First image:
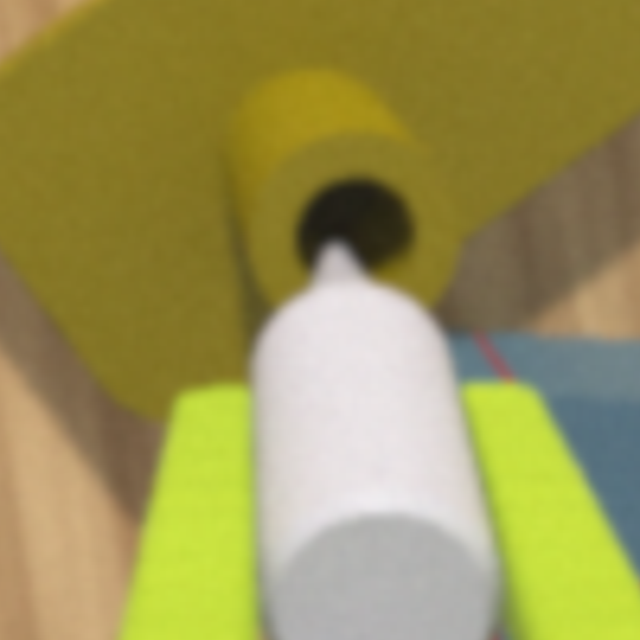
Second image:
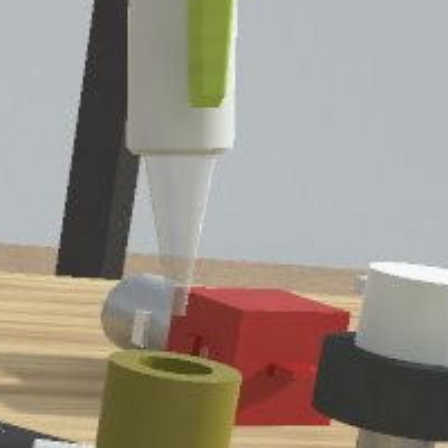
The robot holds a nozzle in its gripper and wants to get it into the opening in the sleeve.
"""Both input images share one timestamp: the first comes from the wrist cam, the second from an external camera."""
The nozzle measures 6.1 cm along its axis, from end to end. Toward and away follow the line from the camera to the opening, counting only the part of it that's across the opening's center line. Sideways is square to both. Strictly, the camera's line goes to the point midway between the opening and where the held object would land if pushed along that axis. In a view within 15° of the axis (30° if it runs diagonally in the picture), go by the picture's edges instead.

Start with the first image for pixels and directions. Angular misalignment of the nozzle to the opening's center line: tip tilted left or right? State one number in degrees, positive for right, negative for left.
7
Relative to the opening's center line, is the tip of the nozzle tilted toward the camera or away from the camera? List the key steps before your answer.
Tip at (335, 257)
50 mm back along its center line: (371, 526)
If it were straight, that would be at (426, 440)
The difference has a component of 52.2 px away from the camera
At about 13.78 px/mm, that's 52.2 / 13.78 = 3.8 mm
Its rear end leans asin(3.8 / 50) = 4° that way, so its tip points toward the camera
Answer: Toward
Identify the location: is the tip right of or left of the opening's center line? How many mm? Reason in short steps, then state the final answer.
Tip at (335, 257), opening at (355, 236)
Gap along the axis ≈ 7.4 mm
Pushed straight in, it lands at (325, 237)
Its miss has a component of 26.8 px left
Scale that way ≈ 10.38 px/mm
Offset = 26.8 / 10.38 = 2.6 mm
Answer: Left, 2.6 mm
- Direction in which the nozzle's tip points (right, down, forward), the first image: [-0.01, -0.23, 0.97]
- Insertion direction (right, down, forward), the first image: [-0.09, -0.10, 0.99]
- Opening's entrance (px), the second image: (175, 365)
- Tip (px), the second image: (177, 315)
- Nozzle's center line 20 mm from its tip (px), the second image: (179, 185)
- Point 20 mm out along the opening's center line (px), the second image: (195, 238)
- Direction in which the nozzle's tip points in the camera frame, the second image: [0.02, 0.98, 0.21]
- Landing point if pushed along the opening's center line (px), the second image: (169, 361)
